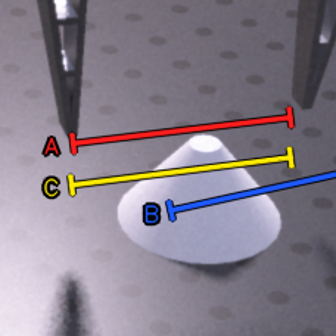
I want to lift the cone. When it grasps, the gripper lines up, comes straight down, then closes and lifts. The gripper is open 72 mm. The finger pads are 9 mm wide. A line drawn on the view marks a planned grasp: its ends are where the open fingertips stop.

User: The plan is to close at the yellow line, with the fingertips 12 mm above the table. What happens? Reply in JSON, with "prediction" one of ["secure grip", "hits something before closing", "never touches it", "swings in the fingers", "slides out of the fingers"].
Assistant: {"prediction": "slides out of the fingers"}
